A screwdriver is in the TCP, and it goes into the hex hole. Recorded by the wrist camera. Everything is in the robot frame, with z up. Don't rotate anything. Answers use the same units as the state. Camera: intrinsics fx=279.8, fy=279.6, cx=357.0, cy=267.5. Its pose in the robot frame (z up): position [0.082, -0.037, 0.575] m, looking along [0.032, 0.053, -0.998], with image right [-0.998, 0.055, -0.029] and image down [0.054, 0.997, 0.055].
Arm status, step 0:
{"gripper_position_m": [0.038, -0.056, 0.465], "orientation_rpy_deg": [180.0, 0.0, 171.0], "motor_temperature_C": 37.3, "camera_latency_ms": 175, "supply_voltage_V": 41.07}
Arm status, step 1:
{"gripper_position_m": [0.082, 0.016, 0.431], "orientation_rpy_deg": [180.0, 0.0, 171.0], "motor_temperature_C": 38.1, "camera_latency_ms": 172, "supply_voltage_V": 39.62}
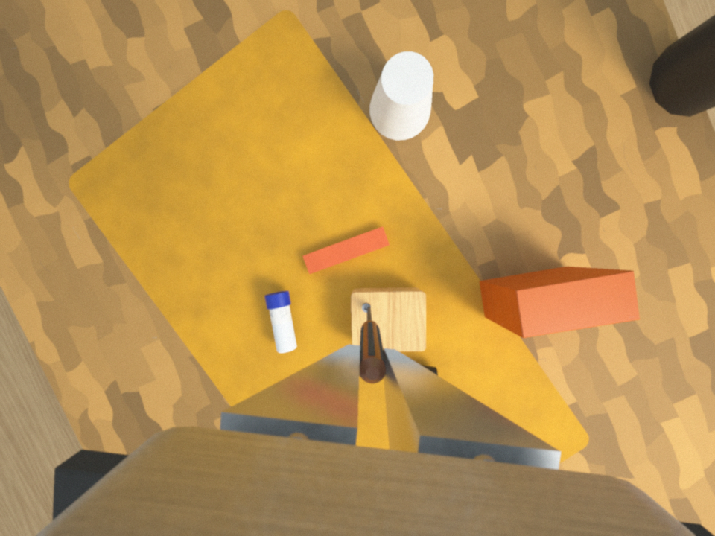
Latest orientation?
[180.0, 0.0, 171.0]
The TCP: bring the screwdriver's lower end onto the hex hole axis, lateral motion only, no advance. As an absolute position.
[0.084, 0.016, 0.431]
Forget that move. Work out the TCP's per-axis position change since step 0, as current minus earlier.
[0.044, 0.072, -0.034]
